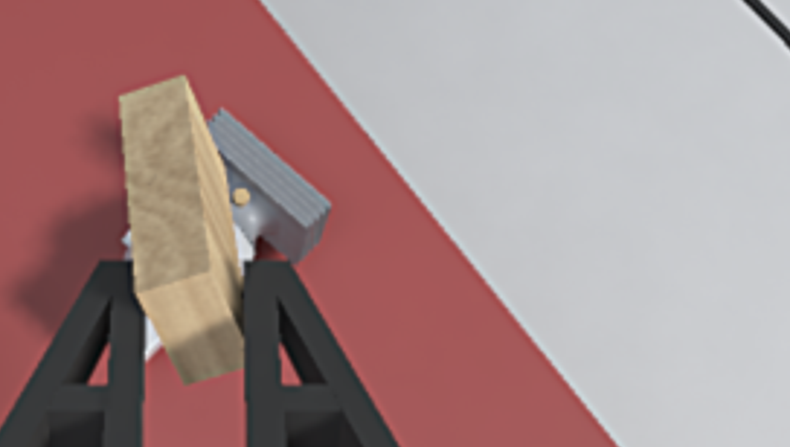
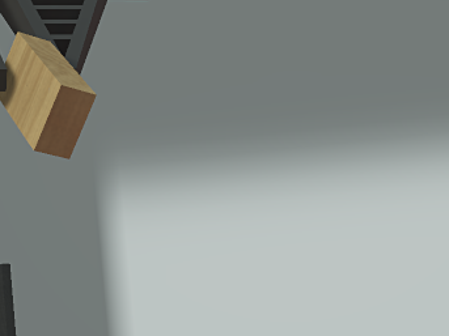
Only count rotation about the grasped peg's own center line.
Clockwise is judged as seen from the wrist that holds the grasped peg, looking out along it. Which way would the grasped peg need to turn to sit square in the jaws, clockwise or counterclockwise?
clockwise
